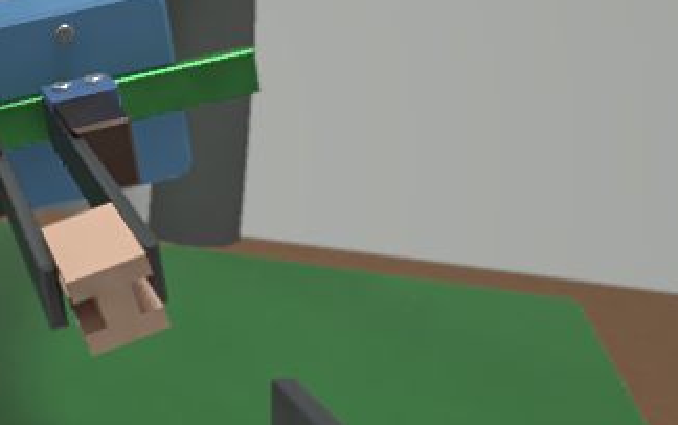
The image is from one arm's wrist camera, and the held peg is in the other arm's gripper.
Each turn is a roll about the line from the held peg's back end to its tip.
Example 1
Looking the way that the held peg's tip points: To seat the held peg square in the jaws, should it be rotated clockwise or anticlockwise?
anticlockwise

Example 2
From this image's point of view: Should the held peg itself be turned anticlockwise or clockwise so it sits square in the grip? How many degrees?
8° clockwise

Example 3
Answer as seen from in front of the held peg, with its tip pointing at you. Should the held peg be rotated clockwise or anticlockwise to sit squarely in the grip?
clockwise
